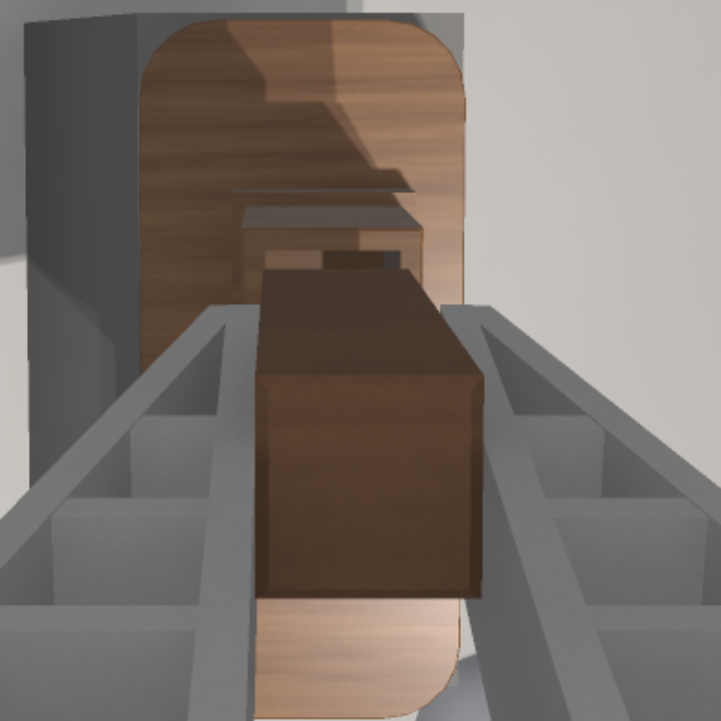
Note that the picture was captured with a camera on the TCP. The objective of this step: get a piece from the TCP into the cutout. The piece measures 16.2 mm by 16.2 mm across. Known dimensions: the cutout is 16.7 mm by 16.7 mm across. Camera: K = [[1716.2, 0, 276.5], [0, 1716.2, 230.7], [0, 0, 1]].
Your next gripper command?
It's lined up and straight, so push it straight in.
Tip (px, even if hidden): (335, 339)
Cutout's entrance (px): (332, 318)
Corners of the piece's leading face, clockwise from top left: (272, 276), (398, 276), (398, 401), (272, 401)
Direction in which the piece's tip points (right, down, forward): [0.00, -0.09, 1.00]
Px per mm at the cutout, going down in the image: 8.1
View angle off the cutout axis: 8°
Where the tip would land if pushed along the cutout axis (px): (330, 318)
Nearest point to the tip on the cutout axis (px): (337, 339)
